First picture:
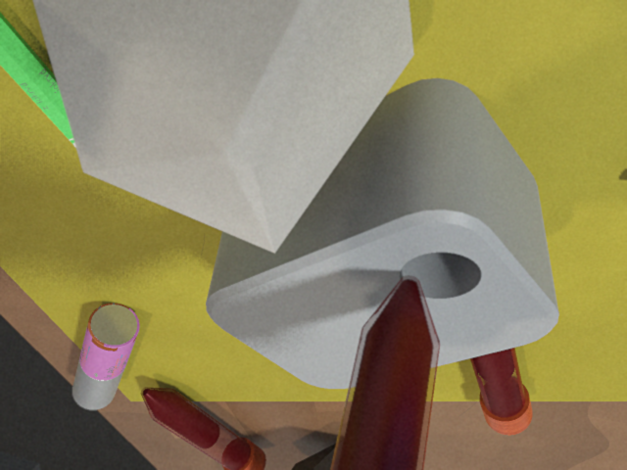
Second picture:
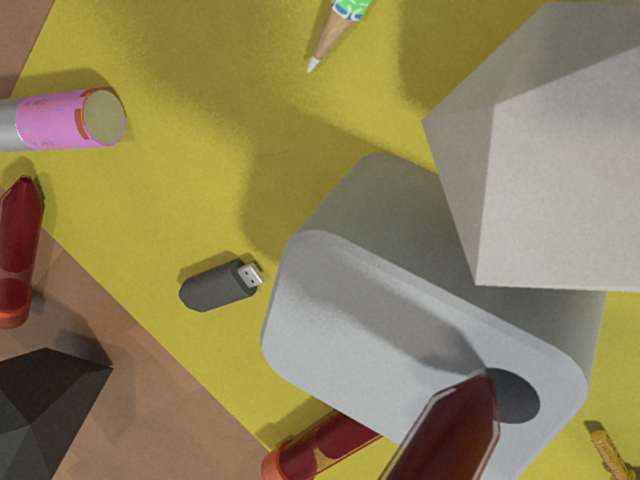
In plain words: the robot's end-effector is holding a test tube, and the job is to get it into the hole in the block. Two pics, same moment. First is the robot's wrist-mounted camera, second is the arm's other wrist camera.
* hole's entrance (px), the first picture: (440,276)
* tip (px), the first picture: (410,280)
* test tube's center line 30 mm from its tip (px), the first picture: (387,411)
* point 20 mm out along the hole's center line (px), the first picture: (443,360)
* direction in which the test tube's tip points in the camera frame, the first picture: [0.23, -0.77, 0.59]
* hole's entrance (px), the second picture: (501,396)
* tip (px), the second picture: (485,380)
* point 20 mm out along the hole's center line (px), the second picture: (478,464)
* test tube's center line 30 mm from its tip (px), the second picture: (433,472)
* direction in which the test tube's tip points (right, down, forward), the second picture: [0.52, -0.42, 0.75]
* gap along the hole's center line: 1.6 mm
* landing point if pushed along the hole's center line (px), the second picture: (487,375)
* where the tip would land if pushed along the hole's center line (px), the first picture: (410,274)
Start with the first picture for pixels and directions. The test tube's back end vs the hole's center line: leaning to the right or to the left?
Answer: left
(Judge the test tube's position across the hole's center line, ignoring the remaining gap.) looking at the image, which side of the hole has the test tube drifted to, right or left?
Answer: left
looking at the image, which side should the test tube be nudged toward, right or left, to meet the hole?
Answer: right
